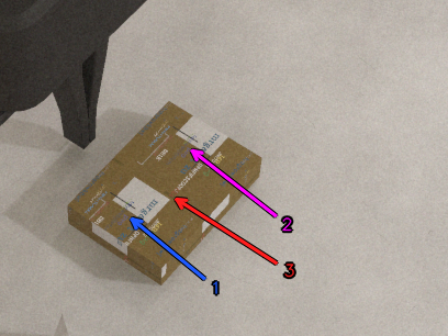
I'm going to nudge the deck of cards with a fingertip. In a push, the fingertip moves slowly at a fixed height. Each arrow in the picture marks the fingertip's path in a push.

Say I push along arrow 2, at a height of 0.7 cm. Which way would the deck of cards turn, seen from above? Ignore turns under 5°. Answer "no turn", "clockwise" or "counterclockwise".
counterclockwise
